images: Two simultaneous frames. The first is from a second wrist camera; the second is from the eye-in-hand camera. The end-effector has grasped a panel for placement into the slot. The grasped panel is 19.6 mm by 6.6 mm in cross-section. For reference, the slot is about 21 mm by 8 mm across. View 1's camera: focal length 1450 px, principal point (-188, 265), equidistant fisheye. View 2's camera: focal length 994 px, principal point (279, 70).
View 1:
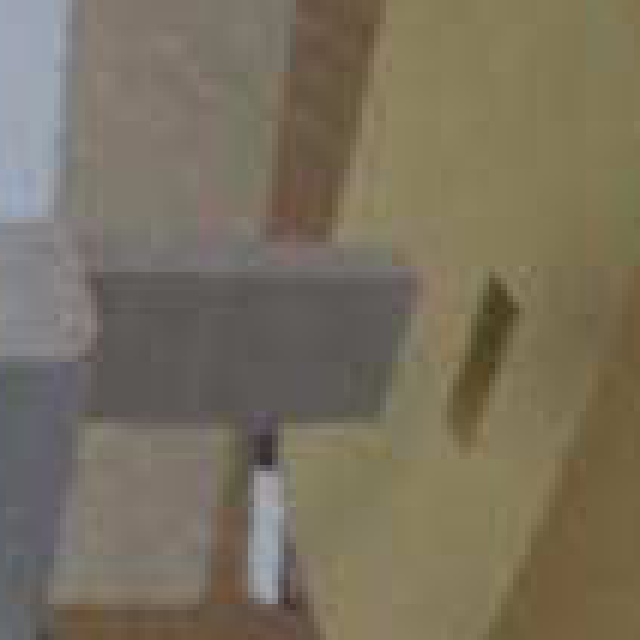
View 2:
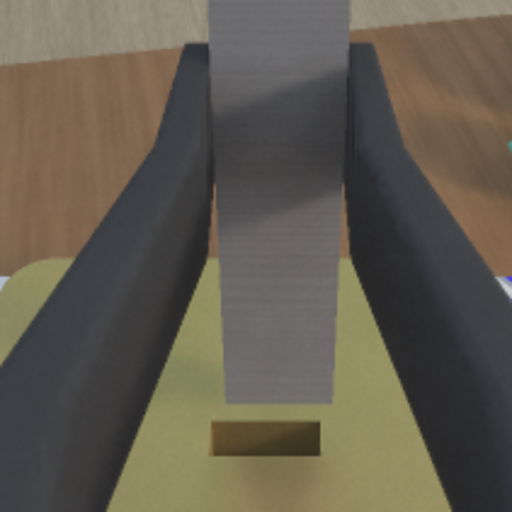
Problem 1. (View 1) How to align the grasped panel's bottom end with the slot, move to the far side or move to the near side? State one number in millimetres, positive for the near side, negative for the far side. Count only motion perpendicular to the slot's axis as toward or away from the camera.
0.1

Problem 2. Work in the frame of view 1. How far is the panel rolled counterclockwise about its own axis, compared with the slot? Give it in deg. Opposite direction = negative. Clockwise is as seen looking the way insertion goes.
0
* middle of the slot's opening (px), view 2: (265, 438)
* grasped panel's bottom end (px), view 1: (390, 335)
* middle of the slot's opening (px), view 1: (479, 366)
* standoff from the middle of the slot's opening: 11.3 mm
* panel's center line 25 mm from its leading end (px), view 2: (279, 294)
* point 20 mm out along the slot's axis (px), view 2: (264, 367)
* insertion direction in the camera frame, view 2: [0.00, 0.84, 0.55]
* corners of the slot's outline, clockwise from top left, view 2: (211, 420), (319, 420), (321, 456), (208, 456)
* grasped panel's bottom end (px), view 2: (279, 390)
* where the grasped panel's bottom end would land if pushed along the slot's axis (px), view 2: (279, 428)
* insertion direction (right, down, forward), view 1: [1.00, 0.02, 0.01]

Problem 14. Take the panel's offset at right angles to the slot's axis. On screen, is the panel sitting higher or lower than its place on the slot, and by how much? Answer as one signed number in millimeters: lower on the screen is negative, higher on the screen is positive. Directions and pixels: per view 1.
+3.4 mm

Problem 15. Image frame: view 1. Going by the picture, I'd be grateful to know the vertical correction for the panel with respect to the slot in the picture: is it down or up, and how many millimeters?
Down, 3.4 mm

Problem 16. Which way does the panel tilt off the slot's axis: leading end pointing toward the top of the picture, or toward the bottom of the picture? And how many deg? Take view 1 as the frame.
0°
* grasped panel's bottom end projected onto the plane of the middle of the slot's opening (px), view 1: (479, 336)
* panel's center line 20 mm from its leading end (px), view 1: (220, 333)
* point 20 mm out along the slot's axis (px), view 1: (318, 365)
